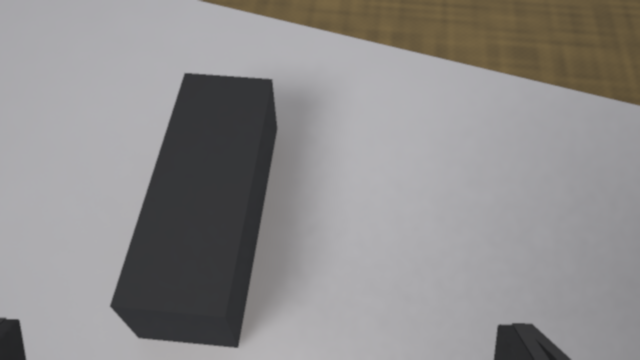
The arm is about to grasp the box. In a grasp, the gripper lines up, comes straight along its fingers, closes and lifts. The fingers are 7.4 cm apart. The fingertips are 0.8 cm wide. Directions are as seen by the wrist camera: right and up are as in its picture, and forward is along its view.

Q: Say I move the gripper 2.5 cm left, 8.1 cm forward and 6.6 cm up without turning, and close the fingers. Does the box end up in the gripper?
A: No

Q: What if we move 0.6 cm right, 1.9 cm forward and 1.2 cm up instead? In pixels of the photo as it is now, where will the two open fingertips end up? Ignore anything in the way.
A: (107, 251) and (493, 255)
